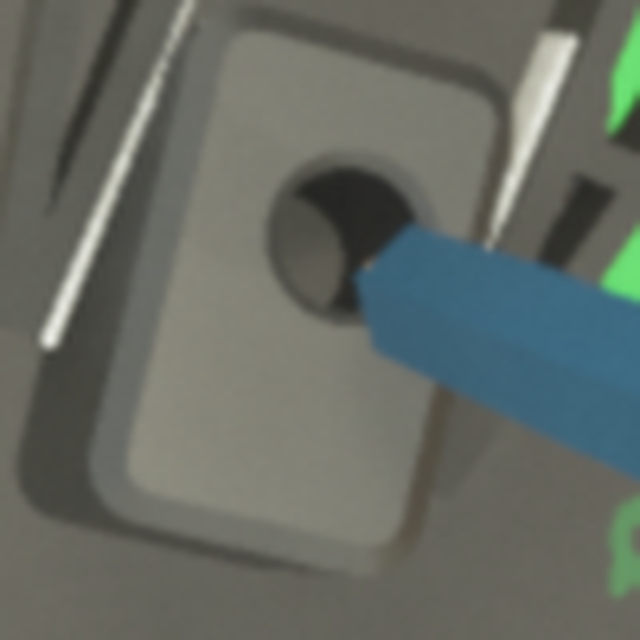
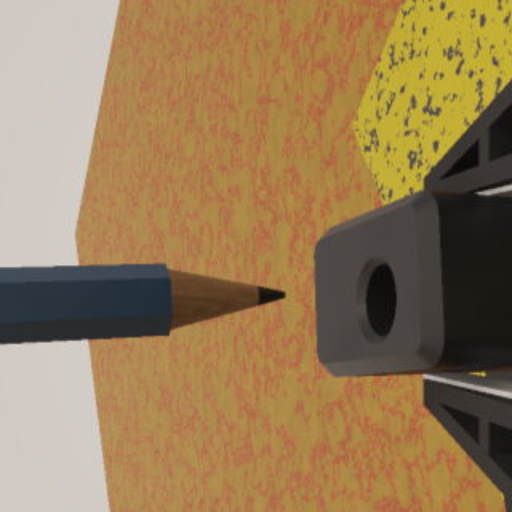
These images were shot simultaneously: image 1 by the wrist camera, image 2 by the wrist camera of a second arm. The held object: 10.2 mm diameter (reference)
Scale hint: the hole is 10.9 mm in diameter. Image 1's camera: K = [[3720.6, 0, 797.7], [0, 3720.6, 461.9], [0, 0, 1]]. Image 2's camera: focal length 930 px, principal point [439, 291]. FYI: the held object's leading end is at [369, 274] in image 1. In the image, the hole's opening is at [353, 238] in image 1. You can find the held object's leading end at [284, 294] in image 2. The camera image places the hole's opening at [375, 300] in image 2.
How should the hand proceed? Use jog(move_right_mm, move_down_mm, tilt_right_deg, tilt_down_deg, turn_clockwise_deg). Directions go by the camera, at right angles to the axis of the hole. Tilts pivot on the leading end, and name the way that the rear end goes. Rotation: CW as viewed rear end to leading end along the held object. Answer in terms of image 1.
jog(1.9, -3.5, 0, -9, 0)
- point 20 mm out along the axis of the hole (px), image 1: [419, 218]
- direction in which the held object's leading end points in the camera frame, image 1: [-0.34, -0.14, 0.93]
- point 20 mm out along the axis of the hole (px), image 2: [248, 298]
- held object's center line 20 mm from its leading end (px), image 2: [142, 300]
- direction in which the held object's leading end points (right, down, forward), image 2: [0.92, -0.04, 0.39]
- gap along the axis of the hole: 13.0 mm
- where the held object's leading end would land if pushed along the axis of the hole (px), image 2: [363, 296]
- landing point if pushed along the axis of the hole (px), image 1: [327, 284]
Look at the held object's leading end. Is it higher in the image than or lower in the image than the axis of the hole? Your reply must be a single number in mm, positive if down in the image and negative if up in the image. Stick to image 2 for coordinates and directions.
-0.6
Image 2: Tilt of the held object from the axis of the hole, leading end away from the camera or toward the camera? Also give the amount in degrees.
8.3 degrees toward
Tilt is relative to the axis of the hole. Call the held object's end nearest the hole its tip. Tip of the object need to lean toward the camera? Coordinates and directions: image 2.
No
